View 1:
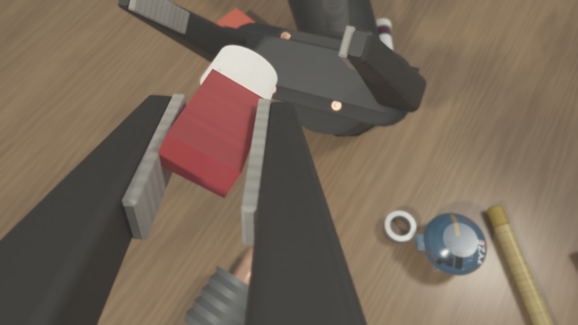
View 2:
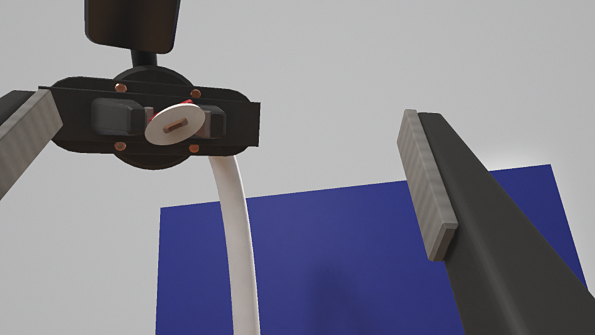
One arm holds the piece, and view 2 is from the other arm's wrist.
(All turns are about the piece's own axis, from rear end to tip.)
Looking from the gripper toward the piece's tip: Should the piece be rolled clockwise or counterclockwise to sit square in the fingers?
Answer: counterclockwise
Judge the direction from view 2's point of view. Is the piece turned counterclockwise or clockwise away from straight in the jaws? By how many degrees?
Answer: 28° counterclockwise
